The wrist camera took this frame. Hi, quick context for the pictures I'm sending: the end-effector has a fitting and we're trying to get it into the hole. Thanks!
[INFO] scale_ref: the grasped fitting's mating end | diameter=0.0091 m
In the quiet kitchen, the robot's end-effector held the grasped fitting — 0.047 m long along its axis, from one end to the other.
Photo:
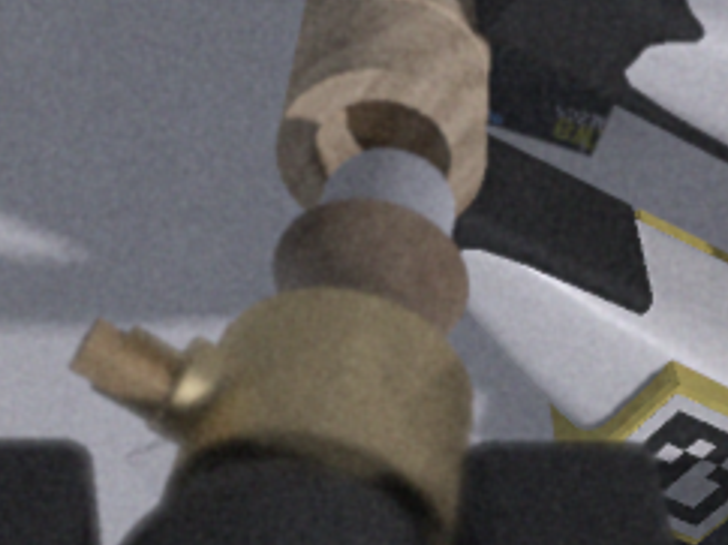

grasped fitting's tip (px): [390, 201]
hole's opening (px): [379, 158]
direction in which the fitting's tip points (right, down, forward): [0.17, -0.54, 0.83]
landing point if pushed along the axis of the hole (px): [396, 138]

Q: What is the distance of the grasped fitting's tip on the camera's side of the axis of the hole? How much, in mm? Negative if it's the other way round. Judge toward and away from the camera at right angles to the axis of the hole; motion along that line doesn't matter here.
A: 2

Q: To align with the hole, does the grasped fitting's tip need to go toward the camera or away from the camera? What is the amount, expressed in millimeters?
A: away, 2 mm

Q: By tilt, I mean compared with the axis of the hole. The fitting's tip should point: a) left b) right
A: a

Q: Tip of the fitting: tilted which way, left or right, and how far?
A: 4.8° to the right

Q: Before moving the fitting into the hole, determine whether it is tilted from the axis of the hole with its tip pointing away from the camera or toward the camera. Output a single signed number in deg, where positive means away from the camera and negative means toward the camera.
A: 2.3

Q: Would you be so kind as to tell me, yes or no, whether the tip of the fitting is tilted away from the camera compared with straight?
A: Yes
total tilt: 5.3 degrees
